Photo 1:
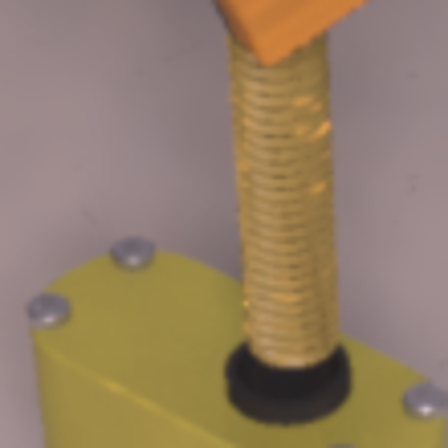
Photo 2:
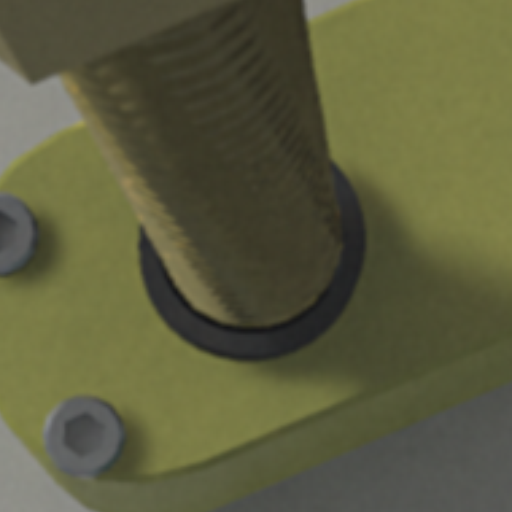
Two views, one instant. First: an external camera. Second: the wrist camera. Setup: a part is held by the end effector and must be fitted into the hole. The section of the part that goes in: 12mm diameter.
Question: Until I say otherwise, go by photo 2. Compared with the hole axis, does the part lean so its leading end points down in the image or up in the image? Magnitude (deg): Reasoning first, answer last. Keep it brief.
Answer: Leading end at [255, 242]
30 mm back along its center line: [201, 94]
If it were straight, that would be at [276, 118]
The difference has a component of 27.0 px up in the image
At about 19.4 px/mm, that's 27.0 / 19.4 = 1.4 mm
Its top leans asin(1.4 / 30) = 3° that way, so its leading end points down in the image
=> Down, 3 degrees
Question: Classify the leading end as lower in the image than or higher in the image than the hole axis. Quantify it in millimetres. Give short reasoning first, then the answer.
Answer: Leading end at [255, 242], hole at [251, 241]
Gap along the axis ≈ 4.4 mm
Pushed straight in, it lands at [252, 256]
Its miss has a component of 14.9 px down in the image
Scale that way ≈ 14.29 px/mm
Offset = 14.9 / 14.29 = 1.0 mm
=> Lower, 1.0 mm
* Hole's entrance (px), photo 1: [287, 367]
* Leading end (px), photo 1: [293, 336]
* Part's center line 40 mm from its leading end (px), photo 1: [280, 92]
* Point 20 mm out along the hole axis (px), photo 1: [279, 236]
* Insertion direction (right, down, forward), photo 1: [0.03, 0.72, 0.69]
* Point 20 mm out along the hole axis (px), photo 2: [263, 168]
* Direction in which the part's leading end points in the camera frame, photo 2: [0.20, 0.05, 0.98]
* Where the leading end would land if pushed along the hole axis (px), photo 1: [294, 364]
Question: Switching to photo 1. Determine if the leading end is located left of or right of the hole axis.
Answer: Right
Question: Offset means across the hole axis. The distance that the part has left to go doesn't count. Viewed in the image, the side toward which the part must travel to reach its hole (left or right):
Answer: Left
